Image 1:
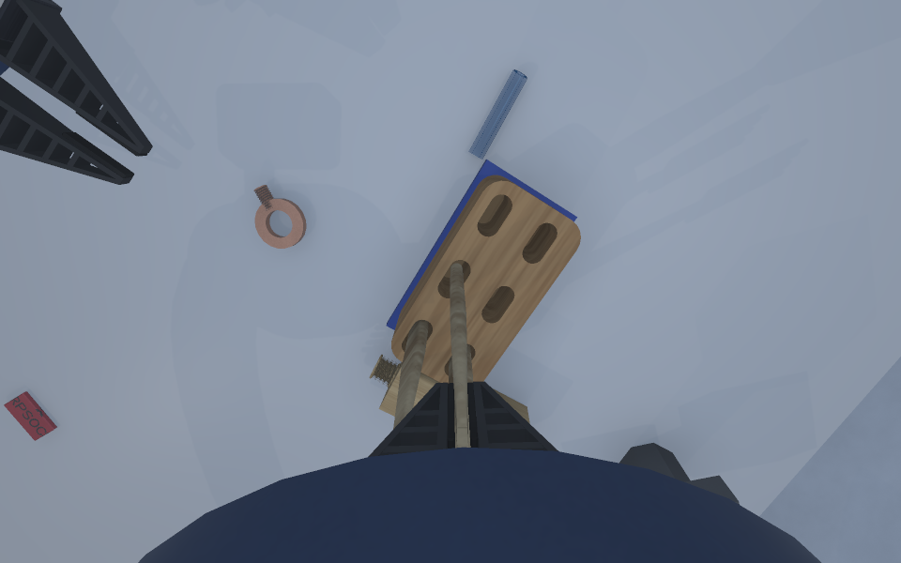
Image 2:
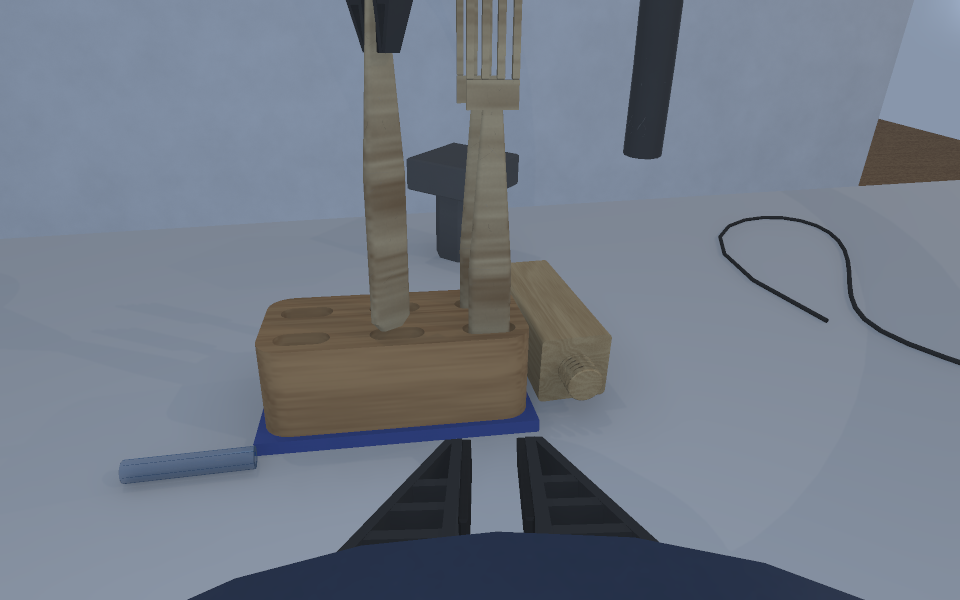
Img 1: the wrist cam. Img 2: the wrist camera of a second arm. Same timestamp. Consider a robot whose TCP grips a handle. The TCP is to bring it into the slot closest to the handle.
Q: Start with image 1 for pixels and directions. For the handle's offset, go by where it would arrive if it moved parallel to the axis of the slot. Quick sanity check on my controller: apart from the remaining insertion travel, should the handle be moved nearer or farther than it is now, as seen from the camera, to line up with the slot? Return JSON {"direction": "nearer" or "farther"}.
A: {"direction": "farther"}
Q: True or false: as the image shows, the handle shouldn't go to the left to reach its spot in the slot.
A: False
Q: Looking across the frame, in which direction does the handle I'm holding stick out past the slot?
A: To the right.
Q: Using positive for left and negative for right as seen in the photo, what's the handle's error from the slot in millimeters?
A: -1.3 mm
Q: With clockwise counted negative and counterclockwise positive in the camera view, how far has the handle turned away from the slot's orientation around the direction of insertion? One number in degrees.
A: +33°
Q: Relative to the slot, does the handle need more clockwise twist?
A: Yes.
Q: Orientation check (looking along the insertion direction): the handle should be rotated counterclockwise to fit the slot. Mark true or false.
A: False
